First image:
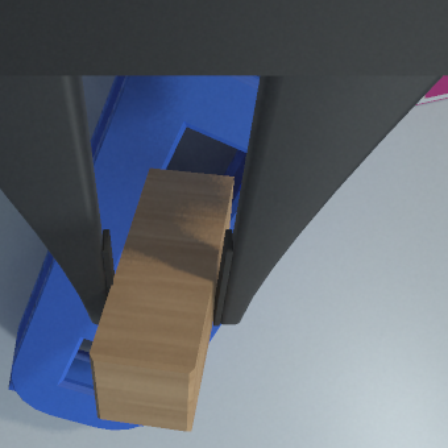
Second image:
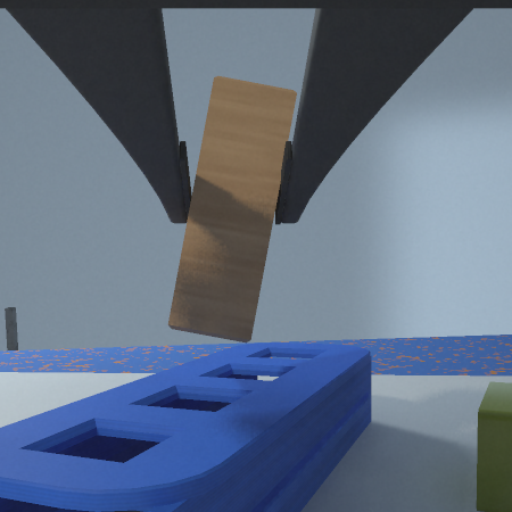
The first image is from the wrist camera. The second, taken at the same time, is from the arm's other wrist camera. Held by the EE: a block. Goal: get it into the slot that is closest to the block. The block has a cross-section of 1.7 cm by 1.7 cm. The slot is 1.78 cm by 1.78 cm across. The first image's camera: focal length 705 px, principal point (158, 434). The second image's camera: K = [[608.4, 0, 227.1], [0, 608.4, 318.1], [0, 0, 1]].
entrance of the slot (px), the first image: (205, 180)
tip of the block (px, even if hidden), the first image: (190, 206)
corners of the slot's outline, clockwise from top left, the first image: (186, 129), (259, 161), (221, 226), (152, 199)
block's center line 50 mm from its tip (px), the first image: (144, 388)
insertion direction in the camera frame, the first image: [-0.02, -0.76, 0.65]
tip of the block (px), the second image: (209, 334)
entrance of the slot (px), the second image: (193, 397)
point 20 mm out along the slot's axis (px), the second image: (190, 307)
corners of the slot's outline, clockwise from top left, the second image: (137, 403), (177, 386), (246, 391), (212, 409)
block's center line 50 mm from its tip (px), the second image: (252, 106)
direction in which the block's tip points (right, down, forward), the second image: [-0.18, 0.98, 0.01]
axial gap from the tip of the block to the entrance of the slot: 14.2 mm
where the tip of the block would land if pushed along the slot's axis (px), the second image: (211, 399)
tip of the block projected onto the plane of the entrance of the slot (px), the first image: (187, 171)
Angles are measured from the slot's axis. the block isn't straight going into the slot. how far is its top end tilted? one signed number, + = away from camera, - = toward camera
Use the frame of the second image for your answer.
+5°
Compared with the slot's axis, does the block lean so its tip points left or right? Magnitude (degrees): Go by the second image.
left, 12 degrees
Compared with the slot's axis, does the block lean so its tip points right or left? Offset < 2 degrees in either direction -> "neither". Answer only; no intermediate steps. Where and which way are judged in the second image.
left
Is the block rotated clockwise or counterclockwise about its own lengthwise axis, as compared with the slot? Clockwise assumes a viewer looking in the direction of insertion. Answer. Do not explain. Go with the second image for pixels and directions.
counterclockwise
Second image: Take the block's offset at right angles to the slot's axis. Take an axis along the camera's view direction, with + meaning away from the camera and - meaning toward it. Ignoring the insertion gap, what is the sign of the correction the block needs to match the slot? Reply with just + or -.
+
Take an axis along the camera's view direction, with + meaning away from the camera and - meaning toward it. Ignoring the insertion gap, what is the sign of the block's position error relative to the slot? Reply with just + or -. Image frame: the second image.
-
